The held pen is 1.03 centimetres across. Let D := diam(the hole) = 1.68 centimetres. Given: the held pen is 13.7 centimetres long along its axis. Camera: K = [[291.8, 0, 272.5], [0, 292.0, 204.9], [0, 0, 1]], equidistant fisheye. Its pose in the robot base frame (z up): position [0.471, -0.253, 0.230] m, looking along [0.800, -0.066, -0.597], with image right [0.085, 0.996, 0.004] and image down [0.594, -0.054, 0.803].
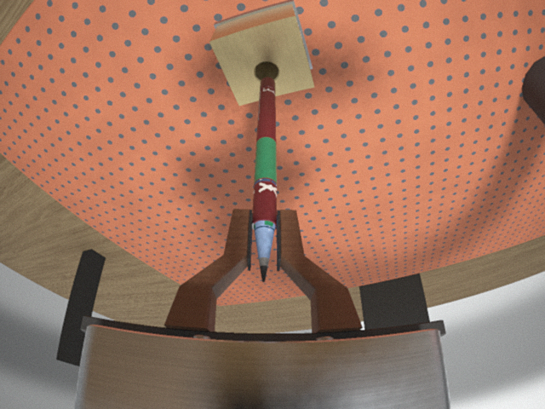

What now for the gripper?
It's lined up and straight, so push it straight in.
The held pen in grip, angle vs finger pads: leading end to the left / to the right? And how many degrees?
0°
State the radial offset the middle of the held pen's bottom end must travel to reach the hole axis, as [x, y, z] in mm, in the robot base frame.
[-1.8, -0.7, 0.0]
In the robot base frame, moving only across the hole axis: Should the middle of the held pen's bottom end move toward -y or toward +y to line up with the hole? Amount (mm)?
0.7 mm -y
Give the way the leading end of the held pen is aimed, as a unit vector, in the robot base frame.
[0.00, 0.00, -1.00]
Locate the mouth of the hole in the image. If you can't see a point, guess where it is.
[266, 72]
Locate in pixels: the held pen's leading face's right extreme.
[273, 83]
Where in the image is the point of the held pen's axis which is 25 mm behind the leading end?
[267, 102]
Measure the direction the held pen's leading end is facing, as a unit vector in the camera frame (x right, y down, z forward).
[0.00, -0.80, 0.60]
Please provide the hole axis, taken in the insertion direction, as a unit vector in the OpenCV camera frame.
[0.00, -0.80, 0.60]
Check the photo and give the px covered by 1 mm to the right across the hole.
1.4
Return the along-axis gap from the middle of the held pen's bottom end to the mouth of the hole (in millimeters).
12.6
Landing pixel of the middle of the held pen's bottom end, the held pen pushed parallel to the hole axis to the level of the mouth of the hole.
[267, 74]
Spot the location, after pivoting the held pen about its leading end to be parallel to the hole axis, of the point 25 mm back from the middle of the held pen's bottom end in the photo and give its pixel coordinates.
[267, 102]
